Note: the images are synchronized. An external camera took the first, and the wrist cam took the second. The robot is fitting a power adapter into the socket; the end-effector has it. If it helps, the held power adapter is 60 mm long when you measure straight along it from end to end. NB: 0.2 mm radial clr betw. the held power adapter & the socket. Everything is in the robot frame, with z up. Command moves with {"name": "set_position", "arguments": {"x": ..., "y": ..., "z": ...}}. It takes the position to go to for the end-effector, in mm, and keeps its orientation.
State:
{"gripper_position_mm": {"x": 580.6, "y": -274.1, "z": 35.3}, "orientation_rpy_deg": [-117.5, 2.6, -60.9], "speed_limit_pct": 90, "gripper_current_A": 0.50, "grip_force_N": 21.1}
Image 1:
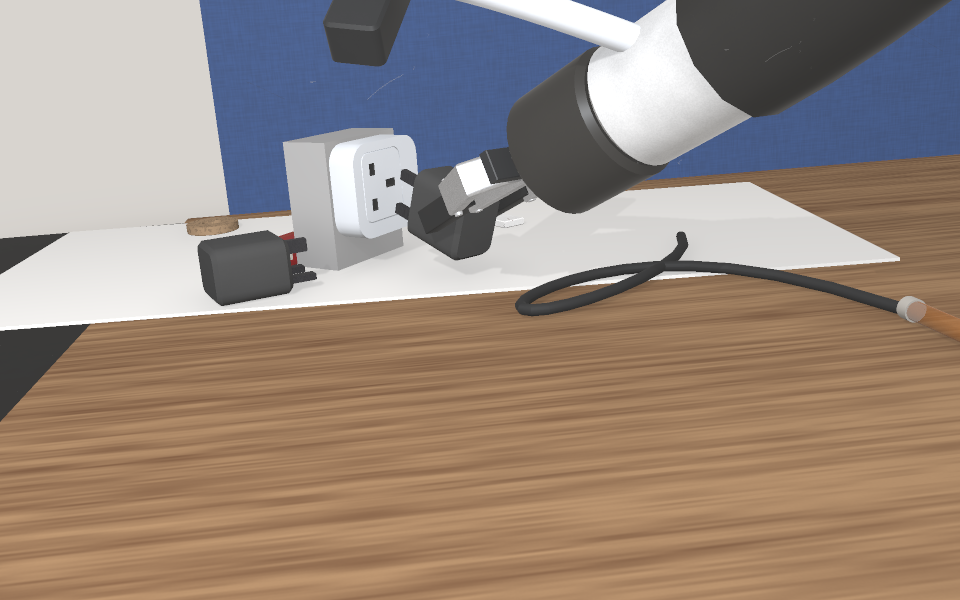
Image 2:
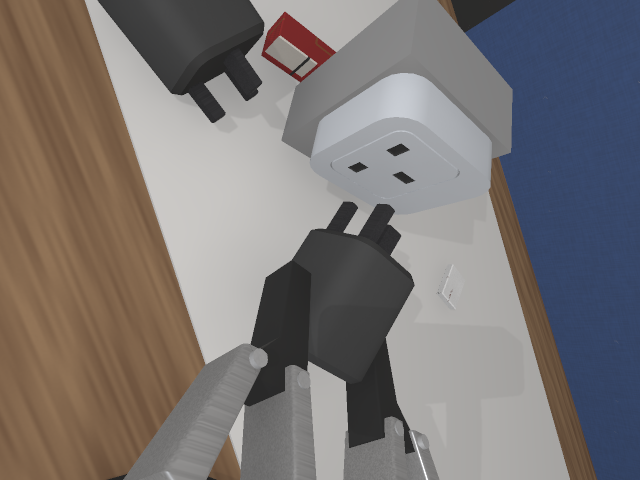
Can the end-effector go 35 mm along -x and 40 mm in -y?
{"name": "set_position", "arguments": {"x": 545.6, "y": -314.1, "z": 35.3}}
